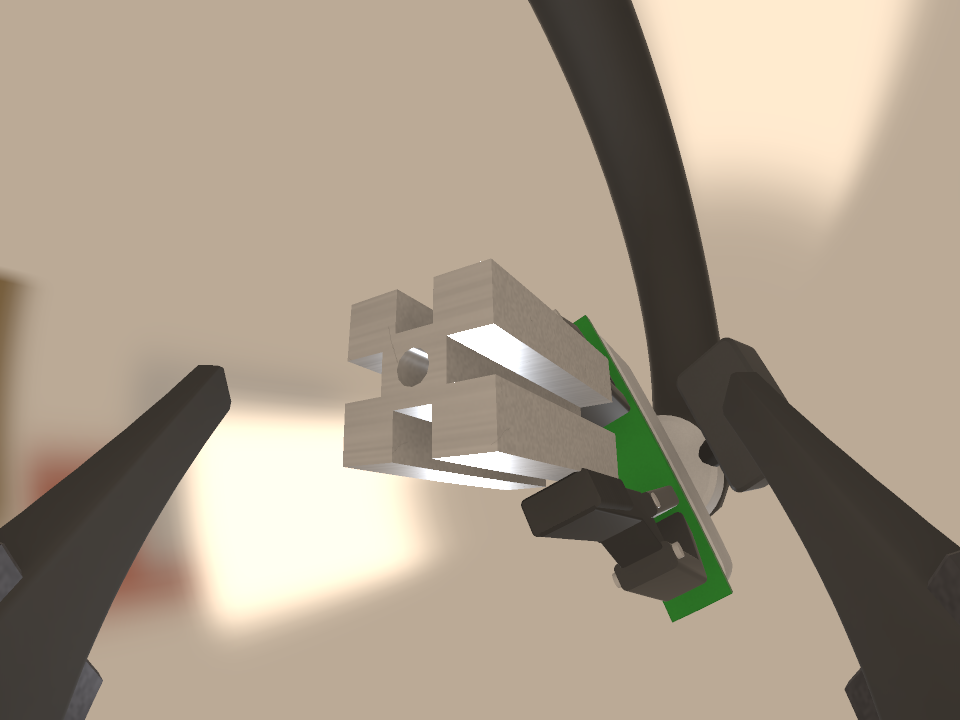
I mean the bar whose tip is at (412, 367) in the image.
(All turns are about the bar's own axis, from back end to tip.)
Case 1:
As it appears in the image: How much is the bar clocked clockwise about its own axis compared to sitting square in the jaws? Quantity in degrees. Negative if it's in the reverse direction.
23
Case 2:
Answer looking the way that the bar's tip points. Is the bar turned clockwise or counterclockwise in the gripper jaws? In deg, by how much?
23 deg counterclockwise
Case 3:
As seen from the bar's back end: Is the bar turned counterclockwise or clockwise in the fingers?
counterclockwise
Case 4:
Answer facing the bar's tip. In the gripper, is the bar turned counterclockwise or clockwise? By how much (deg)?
23 deg clockwise
